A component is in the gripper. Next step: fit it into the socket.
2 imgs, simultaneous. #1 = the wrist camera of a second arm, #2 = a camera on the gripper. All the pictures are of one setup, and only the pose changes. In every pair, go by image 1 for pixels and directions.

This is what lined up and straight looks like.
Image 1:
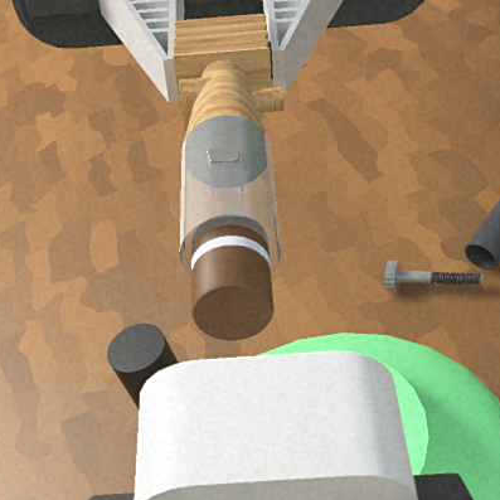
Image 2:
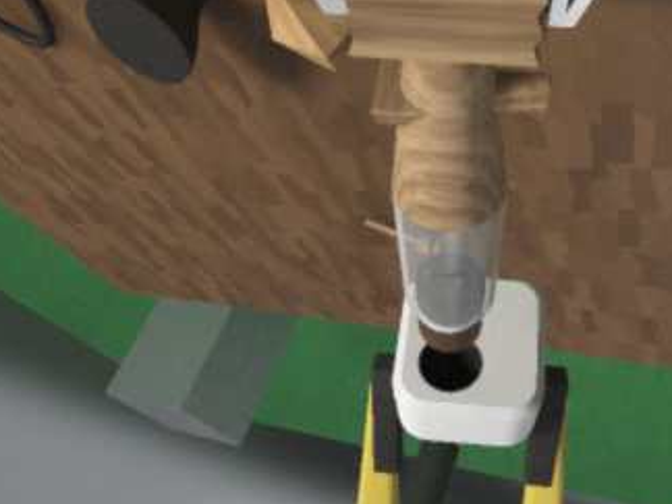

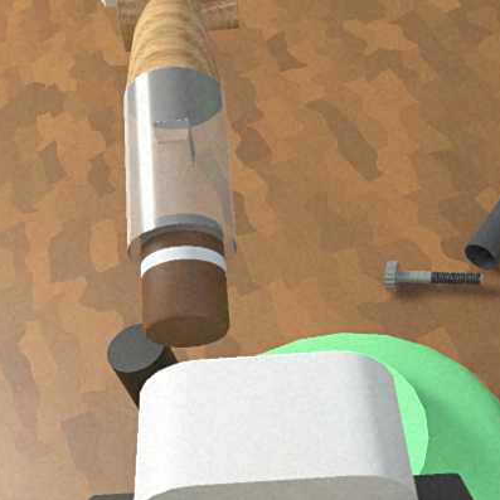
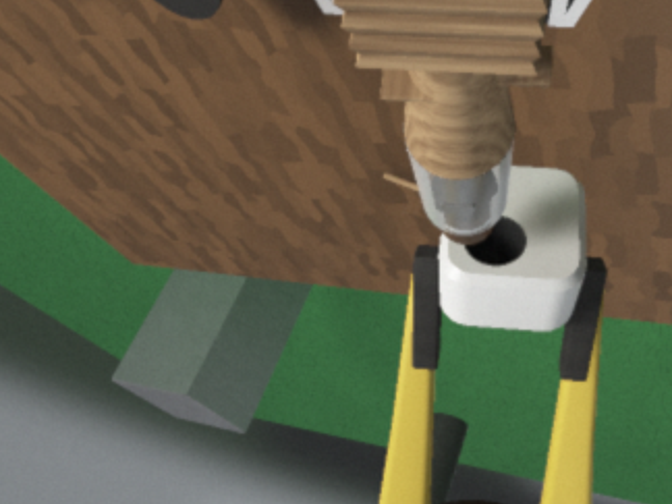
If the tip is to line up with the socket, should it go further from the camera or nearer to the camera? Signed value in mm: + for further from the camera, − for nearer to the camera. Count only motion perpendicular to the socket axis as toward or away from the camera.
2.7
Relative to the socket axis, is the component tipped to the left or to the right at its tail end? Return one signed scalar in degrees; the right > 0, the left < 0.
-3
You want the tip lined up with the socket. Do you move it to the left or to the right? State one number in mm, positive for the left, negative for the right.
-7.4
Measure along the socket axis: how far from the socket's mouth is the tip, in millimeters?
12.3 mm
